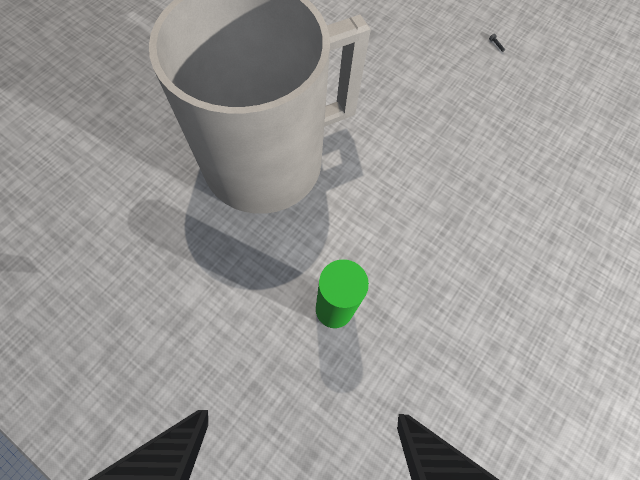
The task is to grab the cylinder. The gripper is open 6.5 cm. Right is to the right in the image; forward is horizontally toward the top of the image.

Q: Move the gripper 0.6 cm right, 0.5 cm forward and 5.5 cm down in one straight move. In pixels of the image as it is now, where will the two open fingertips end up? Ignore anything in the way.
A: [247, 398] and [383, 401]

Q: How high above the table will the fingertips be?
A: 4.4 cm

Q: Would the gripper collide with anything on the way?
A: No.
